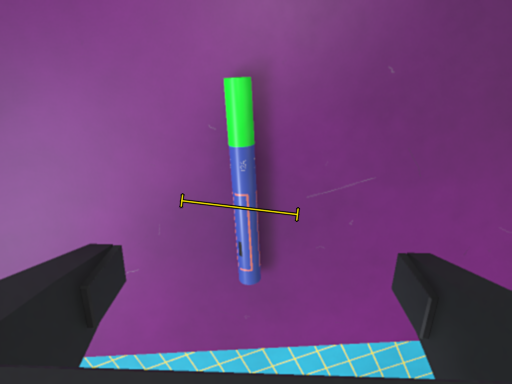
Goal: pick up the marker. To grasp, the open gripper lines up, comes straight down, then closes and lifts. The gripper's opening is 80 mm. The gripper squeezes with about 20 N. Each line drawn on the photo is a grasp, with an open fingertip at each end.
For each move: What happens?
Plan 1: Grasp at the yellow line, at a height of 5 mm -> It's held firmly, and lifts cleanly.
